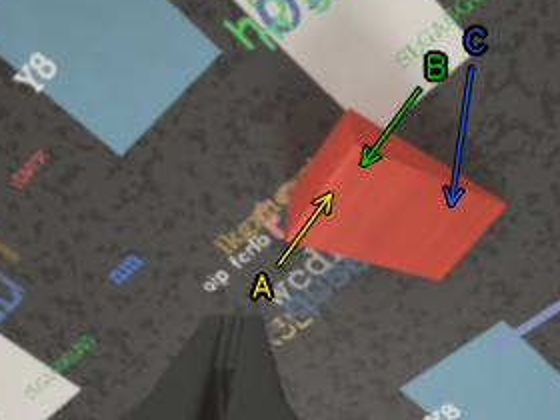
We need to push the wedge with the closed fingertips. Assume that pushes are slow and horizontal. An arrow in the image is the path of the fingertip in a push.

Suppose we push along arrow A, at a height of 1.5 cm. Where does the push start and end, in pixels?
From [279, 264] to [330, 194]

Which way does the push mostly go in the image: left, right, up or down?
up

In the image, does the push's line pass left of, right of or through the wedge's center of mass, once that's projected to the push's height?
Left of it

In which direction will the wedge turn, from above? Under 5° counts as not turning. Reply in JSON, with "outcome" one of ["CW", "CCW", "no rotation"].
{"outcome": "CW"}
